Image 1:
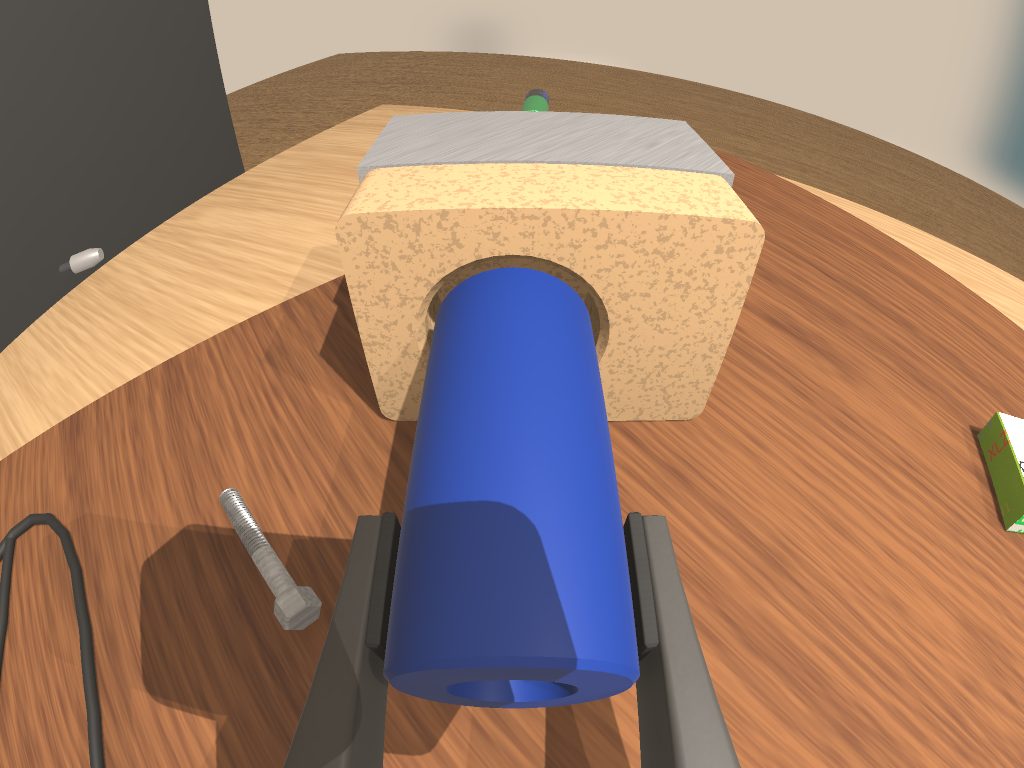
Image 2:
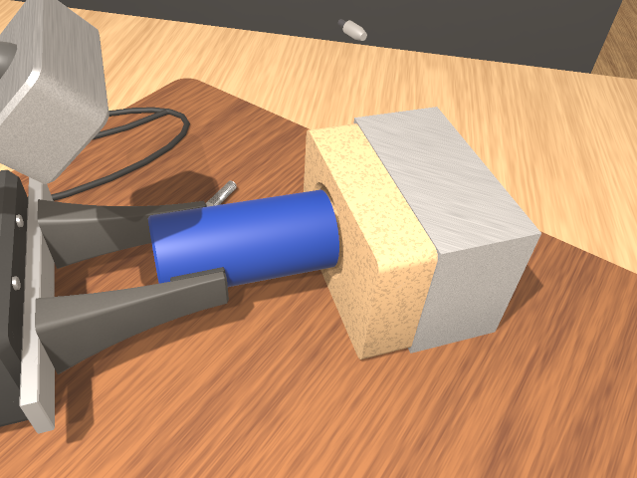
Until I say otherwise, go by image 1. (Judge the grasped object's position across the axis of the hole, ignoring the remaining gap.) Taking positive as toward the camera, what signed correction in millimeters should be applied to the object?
-1.6 mm
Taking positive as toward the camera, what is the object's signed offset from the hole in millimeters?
+1.6 mm
